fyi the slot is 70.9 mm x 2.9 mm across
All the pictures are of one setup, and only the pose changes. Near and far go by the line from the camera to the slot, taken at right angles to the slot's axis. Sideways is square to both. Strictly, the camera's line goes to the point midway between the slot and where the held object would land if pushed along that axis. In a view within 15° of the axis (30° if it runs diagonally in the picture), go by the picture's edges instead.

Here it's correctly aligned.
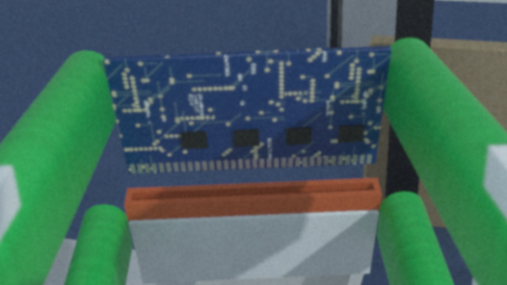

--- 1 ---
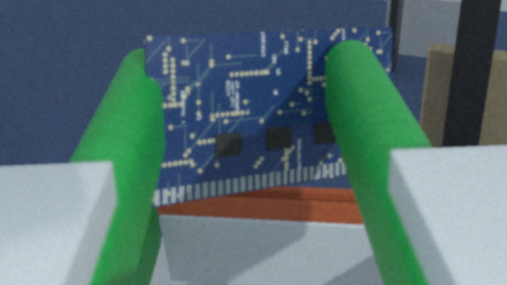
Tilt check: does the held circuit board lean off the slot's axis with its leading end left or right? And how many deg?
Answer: right, 1°

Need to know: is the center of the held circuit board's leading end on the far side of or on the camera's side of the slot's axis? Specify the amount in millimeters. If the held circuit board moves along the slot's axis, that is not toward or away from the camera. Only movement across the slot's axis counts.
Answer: camera's side, 4.3 mm

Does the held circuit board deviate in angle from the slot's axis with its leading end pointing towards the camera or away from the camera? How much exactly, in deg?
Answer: towards, 31°

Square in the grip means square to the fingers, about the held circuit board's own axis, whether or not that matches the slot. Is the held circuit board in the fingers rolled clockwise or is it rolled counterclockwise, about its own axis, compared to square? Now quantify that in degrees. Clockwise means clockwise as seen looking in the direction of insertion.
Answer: counterclockwise, 25°

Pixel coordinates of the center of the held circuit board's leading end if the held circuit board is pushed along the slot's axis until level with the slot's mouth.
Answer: (281, 207)

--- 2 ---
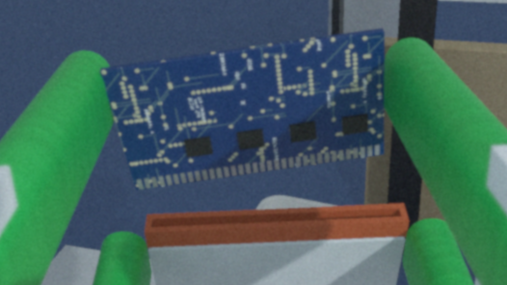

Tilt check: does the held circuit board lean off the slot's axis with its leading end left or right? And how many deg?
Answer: right, 5°

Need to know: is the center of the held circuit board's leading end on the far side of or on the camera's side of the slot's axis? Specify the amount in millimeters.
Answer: far side, 5.6 mm

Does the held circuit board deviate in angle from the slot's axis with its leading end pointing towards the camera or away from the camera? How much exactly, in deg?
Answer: towards, 5°

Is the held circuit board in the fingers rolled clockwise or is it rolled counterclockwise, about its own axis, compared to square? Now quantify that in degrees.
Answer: counterclockwise, 3°

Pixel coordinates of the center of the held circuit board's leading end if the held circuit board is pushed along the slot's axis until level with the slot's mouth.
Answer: (261, 202)

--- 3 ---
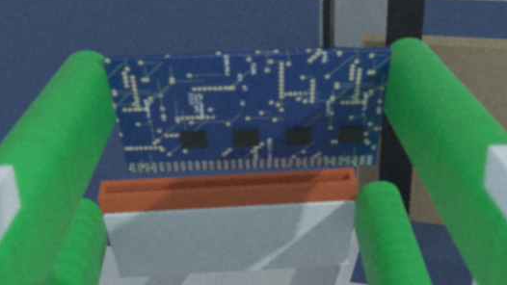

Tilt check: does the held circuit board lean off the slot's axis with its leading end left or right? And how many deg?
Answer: 0°

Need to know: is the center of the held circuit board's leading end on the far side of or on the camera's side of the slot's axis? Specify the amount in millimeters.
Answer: camera's side, 1.1 mm

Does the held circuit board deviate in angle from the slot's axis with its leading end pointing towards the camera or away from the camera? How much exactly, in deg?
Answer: 0°

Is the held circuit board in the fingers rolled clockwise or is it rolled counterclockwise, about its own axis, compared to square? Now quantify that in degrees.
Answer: clockwise, 1°

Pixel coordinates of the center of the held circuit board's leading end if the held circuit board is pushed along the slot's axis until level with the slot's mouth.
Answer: (252, 184)

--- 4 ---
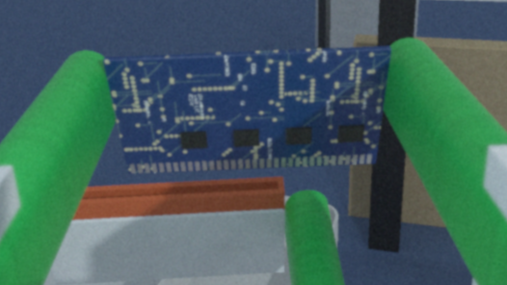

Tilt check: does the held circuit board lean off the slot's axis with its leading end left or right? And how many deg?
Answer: 0°

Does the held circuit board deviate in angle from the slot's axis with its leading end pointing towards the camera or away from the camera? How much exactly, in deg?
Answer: 0°

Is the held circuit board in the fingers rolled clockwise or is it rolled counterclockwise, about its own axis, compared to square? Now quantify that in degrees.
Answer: 0°

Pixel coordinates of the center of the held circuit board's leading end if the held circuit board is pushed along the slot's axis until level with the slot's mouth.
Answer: (253, 189)

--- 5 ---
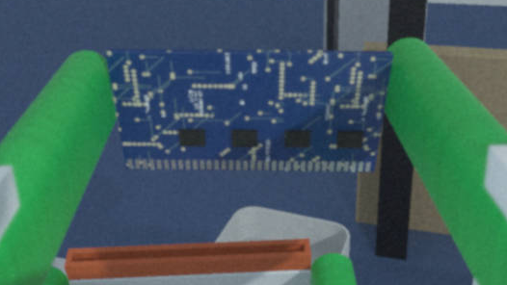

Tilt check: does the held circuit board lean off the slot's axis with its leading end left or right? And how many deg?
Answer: left, 2°

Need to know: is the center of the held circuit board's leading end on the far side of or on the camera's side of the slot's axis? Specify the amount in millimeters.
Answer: far side, 3.1 mm

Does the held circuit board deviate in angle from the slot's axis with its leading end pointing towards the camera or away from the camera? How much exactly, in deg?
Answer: towards, 2°

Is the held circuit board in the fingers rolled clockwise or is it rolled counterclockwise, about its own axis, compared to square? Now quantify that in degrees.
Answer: clockwise, 3°

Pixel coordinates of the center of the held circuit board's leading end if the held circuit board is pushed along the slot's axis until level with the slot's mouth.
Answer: (252, 235)

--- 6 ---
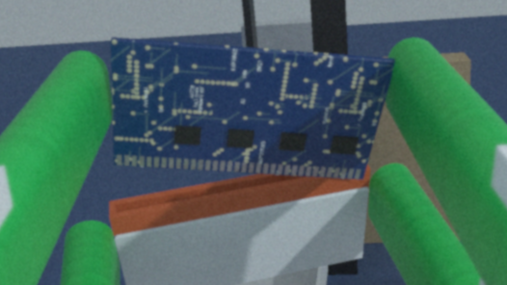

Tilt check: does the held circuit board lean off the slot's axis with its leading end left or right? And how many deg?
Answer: left, 8°

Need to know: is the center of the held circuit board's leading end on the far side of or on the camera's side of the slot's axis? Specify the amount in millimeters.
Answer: far side, 0.2 mm

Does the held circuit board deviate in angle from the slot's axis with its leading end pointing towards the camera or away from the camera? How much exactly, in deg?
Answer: 0°

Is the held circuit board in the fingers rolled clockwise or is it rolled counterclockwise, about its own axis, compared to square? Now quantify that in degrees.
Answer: 0°

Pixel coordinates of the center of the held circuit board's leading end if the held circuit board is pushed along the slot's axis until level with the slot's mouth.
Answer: (241, 184)

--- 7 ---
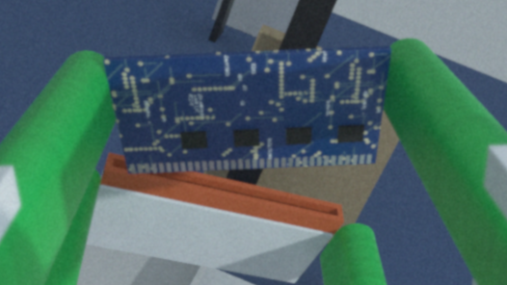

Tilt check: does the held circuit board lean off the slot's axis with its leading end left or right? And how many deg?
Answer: right, 22°

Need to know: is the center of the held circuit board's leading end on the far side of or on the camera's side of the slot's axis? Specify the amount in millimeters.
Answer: camera's side, 1.3 mm

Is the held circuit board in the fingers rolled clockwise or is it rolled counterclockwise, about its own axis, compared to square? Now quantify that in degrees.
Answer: 0°

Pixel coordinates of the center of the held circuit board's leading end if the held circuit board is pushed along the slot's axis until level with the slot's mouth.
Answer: (235, 195)
